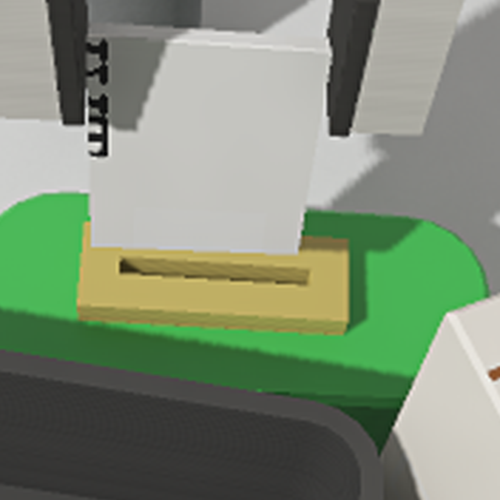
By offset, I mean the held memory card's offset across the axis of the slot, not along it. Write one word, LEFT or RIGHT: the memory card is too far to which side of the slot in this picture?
LEFT
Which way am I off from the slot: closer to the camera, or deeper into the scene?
Closer to the camera.
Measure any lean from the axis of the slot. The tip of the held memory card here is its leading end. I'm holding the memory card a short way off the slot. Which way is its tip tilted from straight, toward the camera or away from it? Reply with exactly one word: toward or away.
toward
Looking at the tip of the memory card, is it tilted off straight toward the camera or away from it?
Toward
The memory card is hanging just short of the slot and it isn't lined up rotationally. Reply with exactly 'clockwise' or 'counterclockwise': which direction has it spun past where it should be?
counterclockwise
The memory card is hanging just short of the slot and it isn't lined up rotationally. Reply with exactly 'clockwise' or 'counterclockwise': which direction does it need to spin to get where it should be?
clockwise
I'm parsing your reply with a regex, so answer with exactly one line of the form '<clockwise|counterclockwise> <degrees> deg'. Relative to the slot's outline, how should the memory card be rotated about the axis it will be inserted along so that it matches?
clockwise 2 deg
